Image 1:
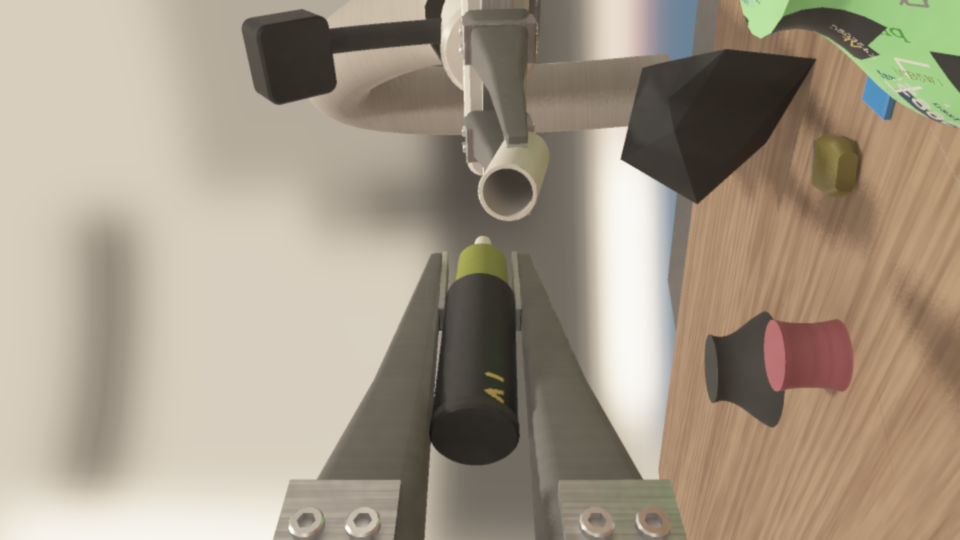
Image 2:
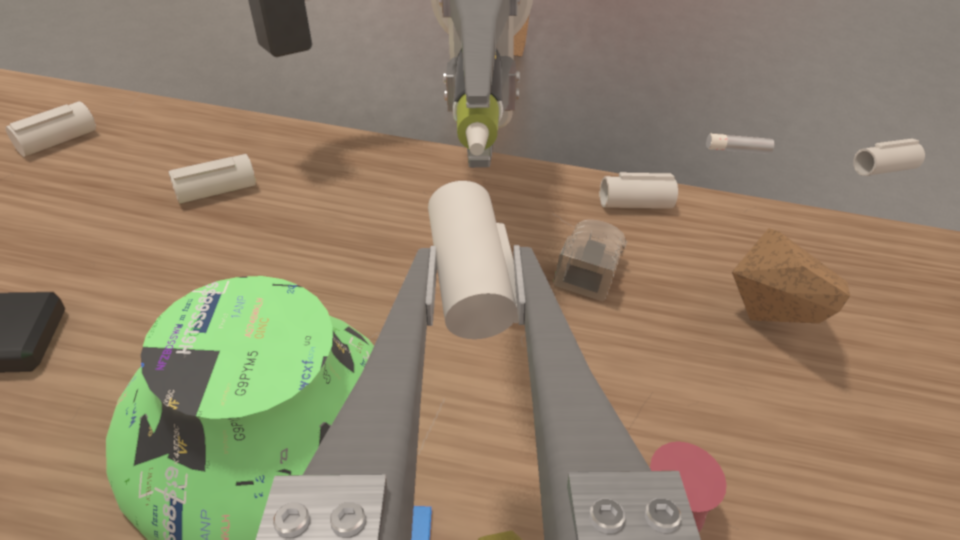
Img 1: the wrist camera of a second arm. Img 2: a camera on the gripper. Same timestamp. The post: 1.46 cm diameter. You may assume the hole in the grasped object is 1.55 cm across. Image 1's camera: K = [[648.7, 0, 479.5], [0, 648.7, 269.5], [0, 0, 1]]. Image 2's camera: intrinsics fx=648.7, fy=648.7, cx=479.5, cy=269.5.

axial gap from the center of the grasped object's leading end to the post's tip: 20.5 mm
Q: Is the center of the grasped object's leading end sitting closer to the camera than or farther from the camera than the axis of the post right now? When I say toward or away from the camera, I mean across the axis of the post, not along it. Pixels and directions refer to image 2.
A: farther
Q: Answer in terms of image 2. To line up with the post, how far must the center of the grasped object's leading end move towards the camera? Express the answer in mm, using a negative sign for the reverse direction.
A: 7.3
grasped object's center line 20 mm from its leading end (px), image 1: (516, 173)
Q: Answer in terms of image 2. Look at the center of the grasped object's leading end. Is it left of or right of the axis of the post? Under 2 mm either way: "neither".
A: left
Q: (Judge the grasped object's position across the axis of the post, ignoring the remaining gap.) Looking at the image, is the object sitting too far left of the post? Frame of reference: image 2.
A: Yes
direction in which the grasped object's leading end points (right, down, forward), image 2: [-0.15, -0.73, 0.66]
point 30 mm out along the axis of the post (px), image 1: (485, 192)
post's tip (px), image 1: (483, 242)
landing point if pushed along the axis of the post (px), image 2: (461, 168)
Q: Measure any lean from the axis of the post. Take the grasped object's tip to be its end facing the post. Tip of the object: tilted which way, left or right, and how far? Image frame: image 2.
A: 10° to the left
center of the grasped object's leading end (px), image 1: (507, 192)
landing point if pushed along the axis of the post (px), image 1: (508, 227)
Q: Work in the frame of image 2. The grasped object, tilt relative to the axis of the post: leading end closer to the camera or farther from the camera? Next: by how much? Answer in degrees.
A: 8 degrees closer
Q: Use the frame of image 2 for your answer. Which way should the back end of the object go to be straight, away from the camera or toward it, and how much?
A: Toward the camera, 8 degrees.
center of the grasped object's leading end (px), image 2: (459, 204)
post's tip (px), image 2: (476, 149)
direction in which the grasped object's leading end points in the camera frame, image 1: [-0.18, 0.42, -0.89]
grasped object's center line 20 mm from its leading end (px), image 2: (468, 253)
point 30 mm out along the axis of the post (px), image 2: (475, 202)
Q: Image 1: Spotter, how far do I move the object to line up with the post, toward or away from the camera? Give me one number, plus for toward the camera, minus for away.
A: -5.1 mm
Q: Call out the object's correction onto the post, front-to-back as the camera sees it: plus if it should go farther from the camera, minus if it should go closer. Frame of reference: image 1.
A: +5.1 mm
